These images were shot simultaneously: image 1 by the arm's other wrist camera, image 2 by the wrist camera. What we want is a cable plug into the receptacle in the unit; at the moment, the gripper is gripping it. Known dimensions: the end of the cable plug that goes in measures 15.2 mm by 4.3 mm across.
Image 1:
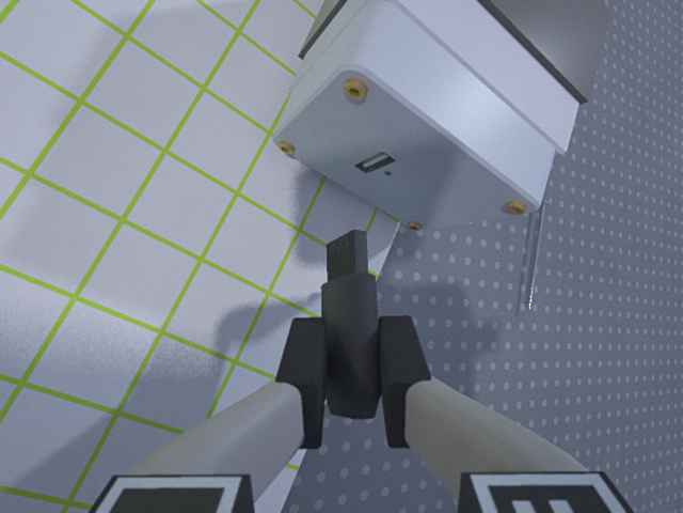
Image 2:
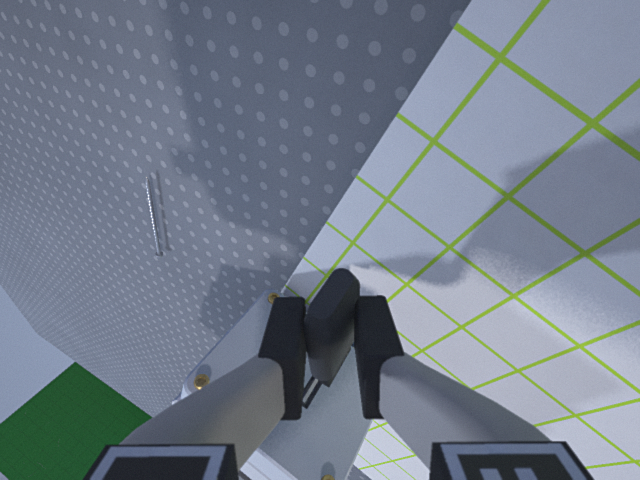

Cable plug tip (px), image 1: (345,237)
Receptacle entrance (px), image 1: (374,163)
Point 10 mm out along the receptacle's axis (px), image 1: (362,193)
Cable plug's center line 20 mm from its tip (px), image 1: (347,310)
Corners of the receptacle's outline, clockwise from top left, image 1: (353,165), (382,151), (396,160), (366,174)
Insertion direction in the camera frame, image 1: [0.35, -0.91, 0.23]
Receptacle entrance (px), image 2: (312,387)
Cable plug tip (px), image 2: (335,364)
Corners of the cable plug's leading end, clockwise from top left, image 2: (340,343), (351,349), (329,388), (317,381)
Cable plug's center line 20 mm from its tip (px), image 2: (333,339)
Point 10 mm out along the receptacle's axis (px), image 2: (321,379)
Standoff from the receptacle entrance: 24 mm
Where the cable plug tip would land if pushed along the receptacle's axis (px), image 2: (312,386)
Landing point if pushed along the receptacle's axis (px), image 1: (374,164)
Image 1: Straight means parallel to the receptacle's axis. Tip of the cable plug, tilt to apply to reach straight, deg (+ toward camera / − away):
2°
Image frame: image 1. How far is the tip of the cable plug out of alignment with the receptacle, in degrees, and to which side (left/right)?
22 degrees, left
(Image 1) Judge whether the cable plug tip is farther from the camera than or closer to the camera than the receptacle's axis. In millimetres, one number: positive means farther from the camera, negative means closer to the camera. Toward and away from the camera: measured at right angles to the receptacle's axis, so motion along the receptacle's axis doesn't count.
0
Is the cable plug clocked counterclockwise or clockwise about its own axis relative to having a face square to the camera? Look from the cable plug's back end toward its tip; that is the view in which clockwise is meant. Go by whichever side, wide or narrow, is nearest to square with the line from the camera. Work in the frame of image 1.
Clockwise
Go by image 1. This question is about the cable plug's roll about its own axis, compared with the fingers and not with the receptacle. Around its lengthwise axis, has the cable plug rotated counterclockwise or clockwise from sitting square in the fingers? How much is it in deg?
31° clockwise
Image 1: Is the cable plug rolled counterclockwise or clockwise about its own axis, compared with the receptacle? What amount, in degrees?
0°
